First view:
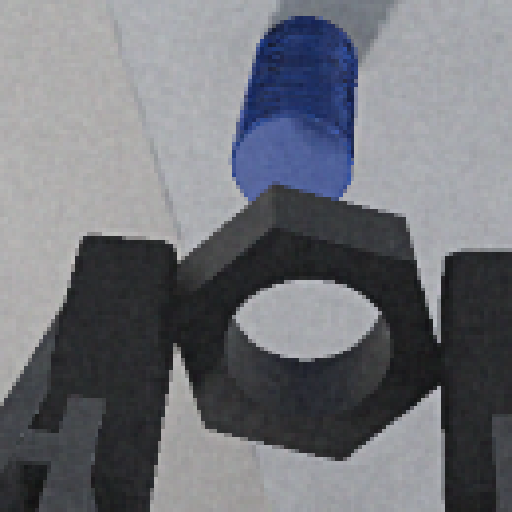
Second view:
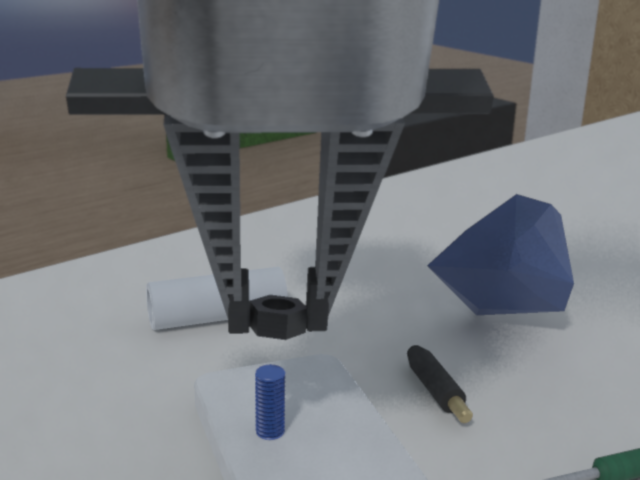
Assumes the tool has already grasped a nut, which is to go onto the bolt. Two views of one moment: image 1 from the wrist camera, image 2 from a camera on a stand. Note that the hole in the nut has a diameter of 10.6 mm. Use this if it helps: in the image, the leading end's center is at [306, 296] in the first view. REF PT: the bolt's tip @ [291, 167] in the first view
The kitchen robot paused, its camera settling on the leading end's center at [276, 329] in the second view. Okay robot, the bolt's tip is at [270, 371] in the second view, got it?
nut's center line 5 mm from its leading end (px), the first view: [307, 326]
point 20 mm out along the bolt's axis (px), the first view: [272, 296]
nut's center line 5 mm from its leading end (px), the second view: [277, 314]
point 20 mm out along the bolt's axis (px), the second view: [270, 316]
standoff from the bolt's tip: 16.4 mm
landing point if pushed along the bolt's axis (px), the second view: [276, 374]
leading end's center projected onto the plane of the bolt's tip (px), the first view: [316, 191]
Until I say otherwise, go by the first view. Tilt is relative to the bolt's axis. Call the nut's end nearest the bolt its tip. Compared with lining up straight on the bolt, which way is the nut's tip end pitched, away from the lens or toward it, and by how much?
Away from the lens, 7.3°
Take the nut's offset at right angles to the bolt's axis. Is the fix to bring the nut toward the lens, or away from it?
Toward the lens, 1.9 mm.
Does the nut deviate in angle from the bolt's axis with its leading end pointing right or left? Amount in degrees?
3.1 degrees left
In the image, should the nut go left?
Yes
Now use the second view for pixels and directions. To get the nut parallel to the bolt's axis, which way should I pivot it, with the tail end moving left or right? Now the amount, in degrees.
3.4 degrees left
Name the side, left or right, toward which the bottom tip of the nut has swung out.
left
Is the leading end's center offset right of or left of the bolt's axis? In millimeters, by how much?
2.2 mm right
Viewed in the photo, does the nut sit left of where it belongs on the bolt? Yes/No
No
